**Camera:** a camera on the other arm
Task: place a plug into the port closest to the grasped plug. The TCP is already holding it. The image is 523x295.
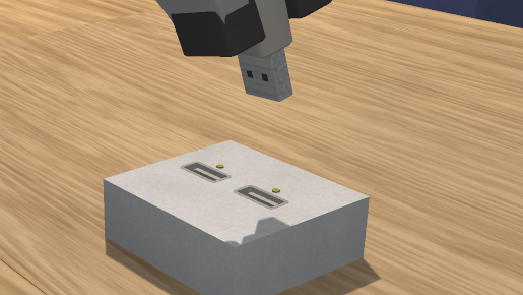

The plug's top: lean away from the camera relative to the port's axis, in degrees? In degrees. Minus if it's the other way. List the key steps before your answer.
Bottom at (269, 94)
10 mm back along its center line: (260, 54)
If it were straight, that would be at (271, 52)
The difference has a component of 1.2 px toward the camera
At about 1.23 px/mm, that's 1.2 / 1.23 = 1.0 mm
Its top leans asin(1.0 / 10) = 6° that way, so its bottom points away from the camera
Answer: -6
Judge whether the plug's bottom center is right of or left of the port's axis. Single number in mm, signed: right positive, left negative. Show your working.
Bottom at (269, 94), port at (260, 196)
Gap along the axis ≈ 26.3 mm
Pushed straight in, it lands at (263, 196)
Its miss has a component of 3.4 px right
Scale that way ≈ 4.11 px/mm
Offset = 3.4 / 4.11 = 0.8 mm
Answer: 0.8
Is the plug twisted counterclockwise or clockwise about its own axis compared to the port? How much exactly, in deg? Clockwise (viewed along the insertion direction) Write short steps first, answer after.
Across its bottom, its midline runs from (262, 98) to (276, 90)
Matched to the port, that would run from (262, 98) to (276, 89)
So it's rolled about 2° clockwise
Answer: Clockwise, 2 degrees
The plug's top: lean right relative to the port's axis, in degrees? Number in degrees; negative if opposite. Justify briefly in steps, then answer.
Bottom at (269, 94)
10 mm back along its center line: (260, 54)
If it were straight, that would be at (271, 52)
The difference has a component of 10.4 px left
At about 4.41 px/mm, that's 10.4 / 4.41 = 2.4 mm
Its top leans asin(2.4 / 10) = 14° that way, so its bottom points right
Answer: -14
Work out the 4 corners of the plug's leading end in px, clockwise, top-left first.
(245, 94), (259, 86), (293, 94), (279, 102)
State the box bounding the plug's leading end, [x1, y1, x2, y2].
[245, 86, 293, 102]
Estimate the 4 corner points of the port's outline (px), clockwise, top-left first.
(236, 191), (250, 186), (285, 202), (271, 207)
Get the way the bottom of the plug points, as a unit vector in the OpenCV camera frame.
[0.29, 0.82, 0.49]
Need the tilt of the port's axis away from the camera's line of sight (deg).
66 degrees
